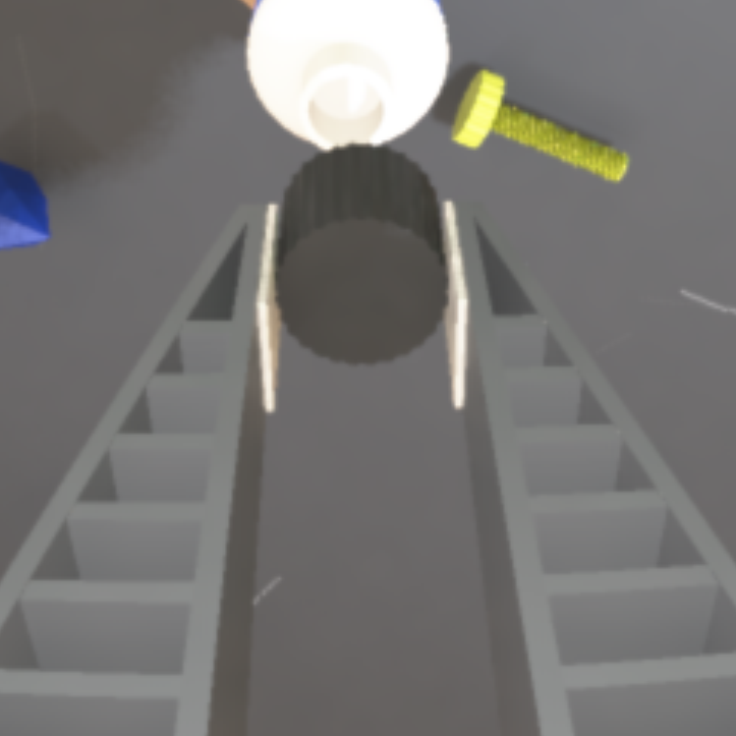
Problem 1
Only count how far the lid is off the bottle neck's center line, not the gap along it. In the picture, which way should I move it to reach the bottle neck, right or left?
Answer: left

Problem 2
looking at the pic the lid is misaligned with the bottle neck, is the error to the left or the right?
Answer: to the right

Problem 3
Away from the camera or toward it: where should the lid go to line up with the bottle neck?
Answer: Toward it

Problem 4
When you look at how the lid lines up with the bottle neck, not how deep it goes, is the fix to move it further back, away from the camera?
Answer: No
